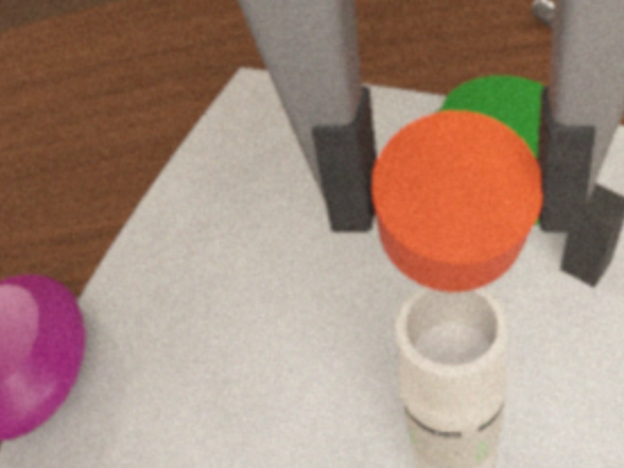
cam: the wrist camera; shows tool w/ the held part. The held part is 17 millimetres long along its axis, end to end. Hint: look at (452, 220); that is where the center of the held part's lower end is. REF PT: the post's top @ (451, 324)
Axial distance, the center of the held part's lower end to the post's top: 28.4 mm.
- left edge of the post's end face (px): (397, 324)
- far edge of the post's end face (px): (451, 280)
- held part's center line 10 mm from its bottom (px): (455, 199)
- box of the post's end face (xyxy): [397, 280, 505, 372]
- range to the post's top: 14.8 cm
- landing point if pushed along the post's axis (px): (452, 296)
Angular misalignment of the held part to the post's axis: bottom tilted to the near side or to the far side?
far side
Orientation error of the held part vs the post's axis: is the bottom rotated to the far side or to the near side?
far side
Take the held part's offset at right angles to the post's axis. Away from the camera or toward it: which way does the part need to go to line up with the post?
toward
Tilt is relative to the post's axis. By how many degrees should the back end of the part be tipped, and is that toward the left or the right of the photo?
3°, toward the left.
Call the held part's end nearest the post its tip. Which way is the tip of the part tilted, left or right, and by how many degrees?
Left, 3 degrees
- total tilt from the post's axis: 17 degrees
